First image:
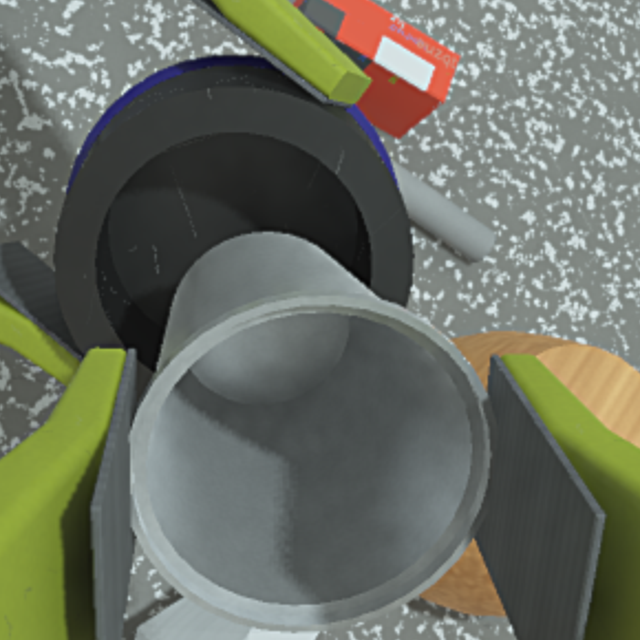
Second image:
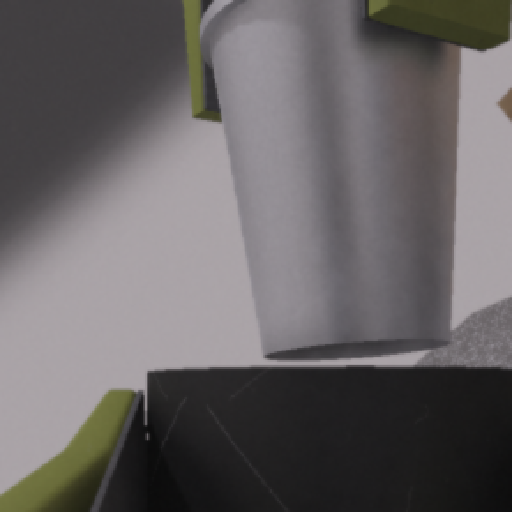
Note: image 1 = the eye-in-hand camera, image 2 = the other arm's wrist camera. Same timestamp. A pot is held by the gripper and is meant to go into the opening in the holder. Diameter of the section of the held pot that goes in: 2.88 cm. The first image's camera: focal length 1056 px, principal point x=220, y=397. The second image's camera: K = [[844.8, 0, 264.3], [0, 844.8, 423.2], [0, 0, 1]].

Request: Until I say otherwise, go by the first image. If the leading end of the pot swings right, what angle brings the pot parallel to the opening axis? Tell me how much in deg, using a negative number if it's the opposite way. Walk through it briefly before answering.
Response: Leading end at x=263, y=323
50 mm back along its center line: x=312, y=474
If it were straight, that would be at x=278, y=486
The difference has a component of 34.7 px right
At about 9.0 px/mm, that's 34.7 / 9.0 = 3.9 mm
Its tail end leans asin(3.9 / 50) = 4° that way, so its leading end points left
Final answer: +4

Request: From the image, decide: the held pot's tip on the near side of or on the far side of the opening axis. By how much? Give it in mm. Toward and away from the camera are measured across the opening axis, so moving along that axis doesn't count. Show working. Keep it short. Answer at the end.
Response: The first image: leading end at x=263, y=323, opening at x=233, y=271
The second image: leading end at x=355, y=351, opening at x=339, y=372
Let g be the gap along the axis, d the offset away from the first image's camera, and s the offset to the right in the first image
s ≈ 4.1 mm
In the first image it looks 8.0 mm out along the axis: 0.32 g + 0.95 d - 0.04 s = 8.0
In the second image it looks 3.3 mm out along the axis: 1.0 g - 0.02 d - 0.02 s = 3.3
Solving: g = 3.5 mm, d = 7.4 mm
Final answer: 7.4 mm to the far side

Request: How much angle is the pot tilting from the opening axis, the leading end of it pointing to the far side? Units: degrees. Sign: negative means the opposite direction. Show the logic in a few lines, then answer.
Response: Leading end at x=263, y=323
50 mm back along its center line: x=312, y=474
If it were straight, that would be at x=278, y=486
The difference has a component of 9.8 px to the near side
At about 7.81 px/mm, that's 9.8 / 7.81 = 1.3 mm
Its tail end leans asin(1.3 / 50) = 1° that way, so its leading end points to the far side
Final answer: +1
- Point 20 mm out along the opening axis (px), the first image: x=234, y=318
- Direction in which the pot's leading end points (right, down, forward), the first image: [-0.07, -0.40, 0.91]
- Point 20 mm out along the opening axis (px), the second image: x=339, y=234
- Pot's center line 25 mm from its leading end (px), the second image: x=344, y=190
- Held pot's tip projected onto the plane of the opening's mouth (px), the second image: x=355, y=373
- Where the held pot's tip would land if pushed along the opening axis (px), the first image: x=262, y=315

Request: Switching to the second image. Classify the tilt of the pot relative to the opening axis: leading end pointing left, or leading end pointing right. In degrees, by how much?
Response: 4° right

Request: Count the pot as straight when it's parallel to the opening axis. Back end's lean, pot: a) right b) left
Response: b
